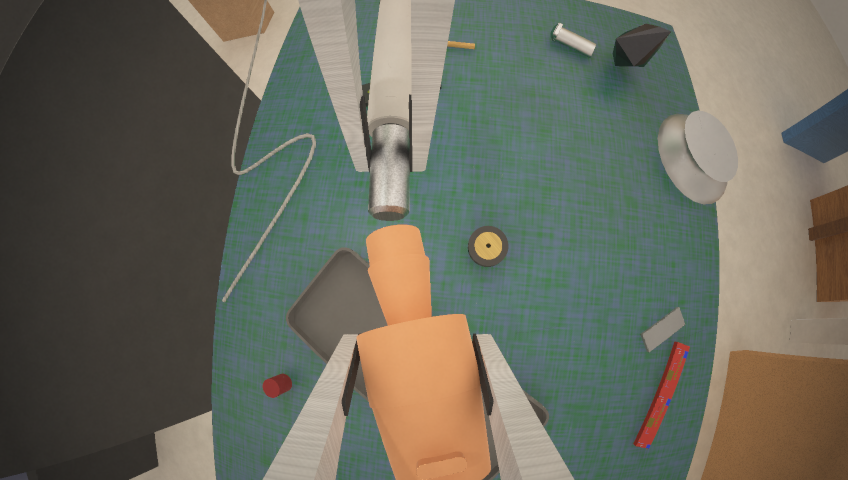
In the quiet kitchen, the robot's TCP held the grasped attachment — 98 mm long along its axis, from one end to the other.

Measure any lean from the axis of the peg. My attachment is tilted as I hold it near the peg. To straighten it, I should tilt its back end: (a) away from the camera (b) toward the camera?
a
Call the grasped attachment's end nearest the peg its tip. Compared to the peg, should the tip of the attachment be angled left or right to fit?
Right.
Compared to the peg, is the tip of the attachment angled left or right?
Left.
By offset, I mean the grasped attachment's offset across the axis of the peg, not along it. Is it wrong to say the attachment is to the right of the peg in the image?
No
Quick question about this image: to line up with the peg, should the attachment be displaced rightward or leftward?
It should be displaced leftward.
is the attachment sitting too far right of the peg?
yes
